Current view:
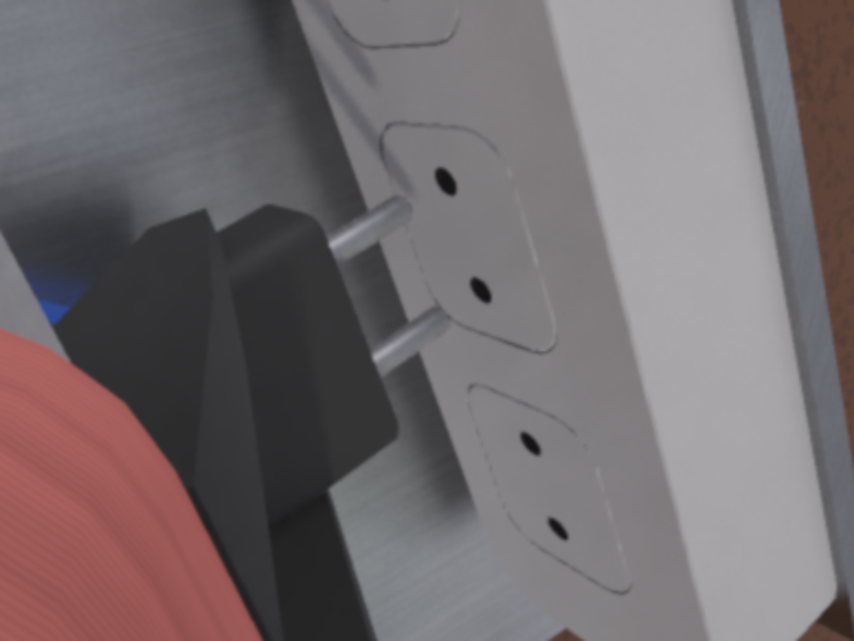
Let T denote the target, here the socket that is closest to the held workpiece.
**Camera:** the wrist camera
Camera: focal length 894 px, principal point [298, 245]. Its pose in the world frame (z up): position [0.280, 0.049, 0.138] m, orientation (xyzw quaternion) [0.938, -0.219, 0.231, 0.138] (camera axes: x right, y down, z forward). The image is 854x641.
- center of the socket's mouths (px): [463, 237]
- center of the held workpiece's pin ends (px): [424, 263]
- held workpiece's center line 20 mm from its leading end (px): [318, 331]
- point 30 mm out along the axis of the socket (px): [307, 338]

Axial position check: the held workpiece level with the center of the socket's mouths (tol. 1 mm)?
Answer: no
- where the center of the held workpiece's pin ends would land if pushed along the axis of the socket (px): [464, 237]

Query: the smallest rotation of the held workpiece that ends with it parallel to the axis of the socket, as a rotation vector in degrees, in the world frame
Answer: [0, 0, 0]

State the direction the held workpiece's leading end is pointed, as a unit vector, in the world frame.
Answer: [1.00, 0.00, 0.00]
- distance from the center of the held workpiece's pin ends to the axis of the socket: 0 mm
